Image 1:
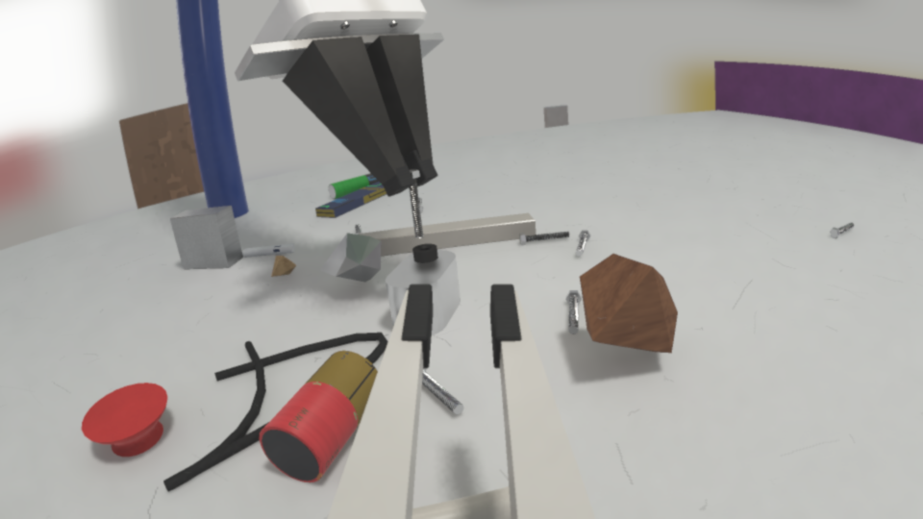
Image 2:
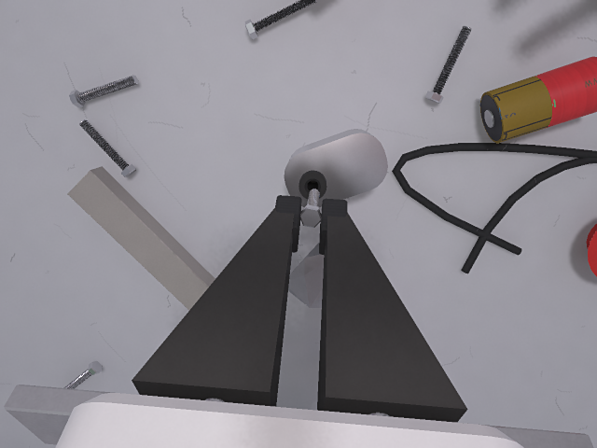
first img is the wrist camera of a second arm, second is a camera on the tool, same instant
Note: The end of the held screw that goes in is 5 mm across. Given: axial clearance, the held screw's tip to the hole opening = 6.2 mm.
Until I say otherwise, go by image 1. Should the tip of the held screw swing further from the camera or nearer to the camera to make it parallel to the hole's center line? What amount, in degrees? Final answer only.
2 degrees further
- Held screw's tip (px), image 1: [419, 237]
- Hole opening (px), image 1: [424, 247]
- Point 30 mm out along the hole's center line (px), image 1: [418, 194]
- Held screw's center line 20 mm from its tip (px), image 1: [414, 201]
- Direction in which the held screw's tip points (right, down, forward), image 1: [0.10, 0.94, 0.33]
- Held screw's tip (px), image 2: [314, 193]
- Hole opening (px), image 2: [312, 186]
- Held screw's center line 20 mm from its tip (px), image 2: [312, 205]
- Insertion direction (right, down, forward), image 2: [0.05, -0.30, 0.95]
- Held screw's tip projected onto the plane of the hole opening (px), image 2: [314, 190]
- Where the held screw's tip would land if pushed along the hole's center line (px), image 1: [420, 247]
